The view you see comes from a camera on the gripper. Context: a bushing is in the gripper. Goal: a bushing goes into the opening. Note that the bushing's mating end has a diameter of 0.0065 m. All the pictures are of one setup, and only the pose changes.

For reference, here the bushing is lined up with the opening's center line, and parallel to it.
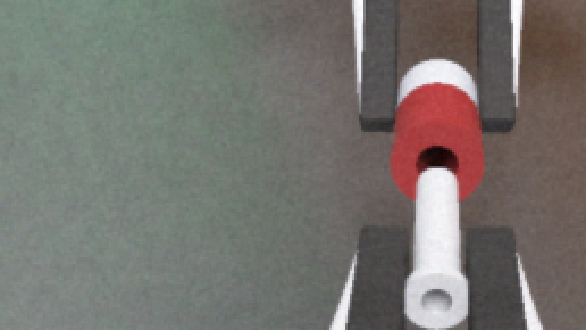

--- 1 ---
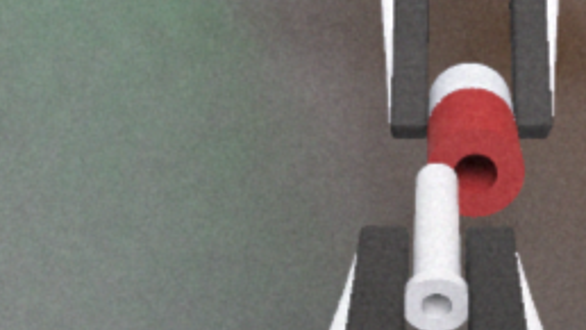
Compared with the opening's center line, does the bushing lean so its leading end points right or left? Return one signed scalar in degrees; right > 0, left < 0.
0

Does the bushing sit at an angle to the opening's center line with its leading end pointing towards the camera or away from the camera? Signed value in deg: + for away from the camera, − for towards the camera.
-3
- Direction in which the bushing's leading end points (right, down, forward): [0.02, -0.30, 0.95]
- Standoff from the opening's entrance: 1.2 mm

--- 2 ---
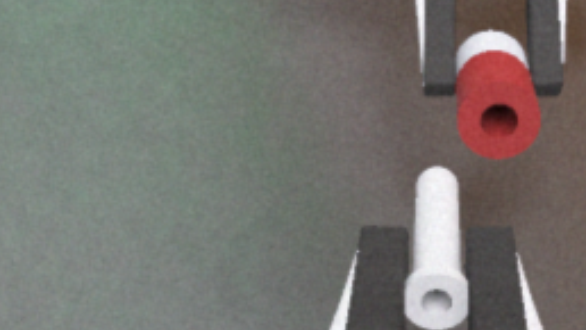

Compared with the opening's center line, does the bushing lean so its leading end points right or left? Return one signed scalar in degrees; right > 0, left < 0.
0

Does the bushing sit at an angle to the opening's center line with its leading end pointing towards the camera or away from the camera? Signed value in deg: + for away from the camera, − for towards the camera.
0
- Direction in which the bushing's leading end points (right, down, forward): [0.02, -0.26, 0.97]
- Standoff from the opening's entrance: 27.5 mm

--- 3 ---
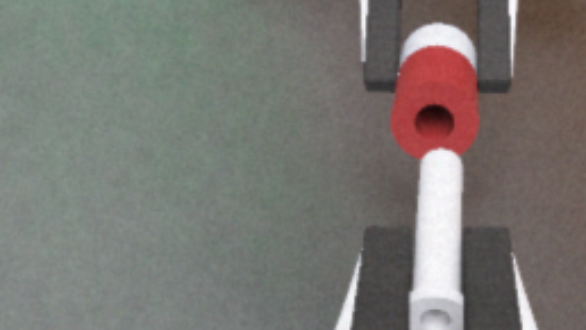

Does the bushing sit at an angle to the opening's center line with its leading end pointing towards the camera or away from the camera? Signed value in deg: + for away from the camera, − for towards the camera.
-10
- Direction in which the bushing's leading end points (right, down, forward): [0.04, -0.45, 0.89]
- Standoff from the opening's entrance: 19.7 mm

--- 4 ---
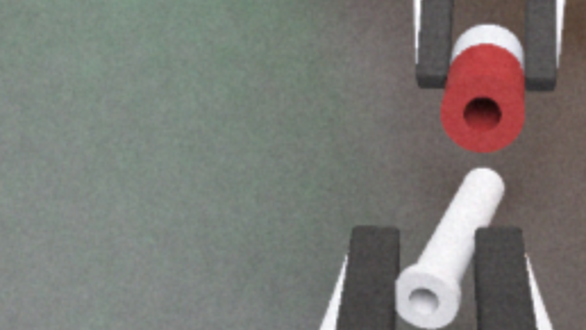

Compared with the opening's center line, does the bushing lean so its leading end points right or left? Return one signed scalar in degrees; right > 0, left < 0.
+11

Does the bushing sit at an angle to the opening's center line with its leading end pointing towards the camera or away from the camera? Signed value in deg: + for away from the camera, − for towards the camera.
-1
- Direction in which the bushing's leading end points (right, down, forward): [0.29, -0.26, 0.92]
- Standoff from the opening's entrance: 27.8 mm

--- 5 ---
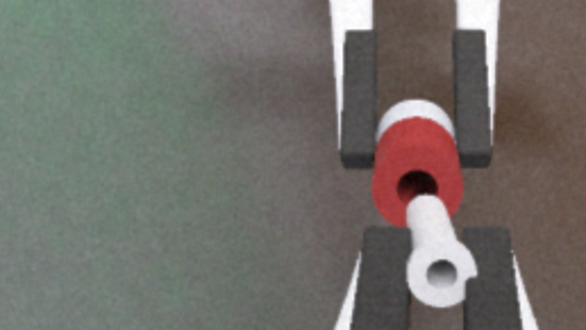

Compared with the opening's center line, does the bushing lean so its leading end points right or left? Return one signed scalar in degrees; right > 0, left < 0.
-3

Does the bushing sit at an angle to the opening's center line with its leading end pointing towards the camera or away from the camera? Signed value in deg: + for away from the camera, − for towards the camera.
+8
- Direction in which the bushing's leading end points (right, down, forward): [-0.05, 0.01, 1.00]
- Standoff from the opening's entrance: 10.5 mm

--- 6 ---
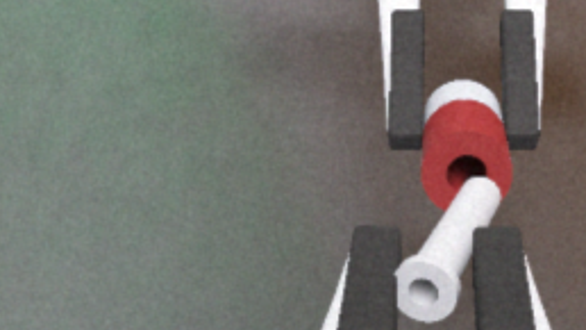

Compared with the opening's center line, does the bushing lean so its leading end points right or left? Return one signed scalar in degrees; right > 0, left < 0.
+15

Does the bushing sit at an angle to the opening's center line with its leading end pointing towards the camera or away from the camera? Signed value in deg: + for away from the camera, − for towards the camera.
+2
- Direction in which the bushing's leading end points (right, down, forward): [0.28, -0.17, 0.95]
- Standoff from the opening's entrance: 11.6 mm

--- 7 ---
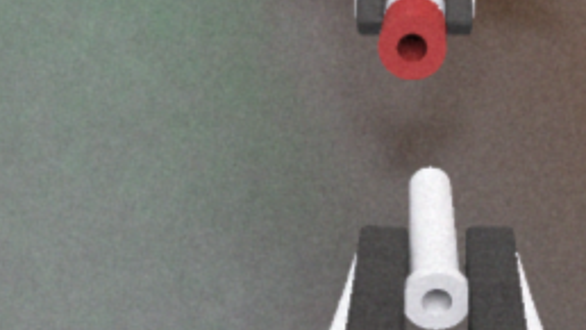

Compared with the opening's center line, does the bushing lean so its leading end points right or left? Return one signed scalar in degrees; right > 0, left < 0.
-2

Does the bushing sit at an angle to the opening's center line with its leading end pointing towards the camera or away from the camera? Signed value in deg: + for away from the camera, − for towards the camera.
0
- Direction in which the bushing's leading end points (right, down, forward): [-0.02, -0.26, 0.97]
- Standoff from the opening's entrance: 69.8 mm
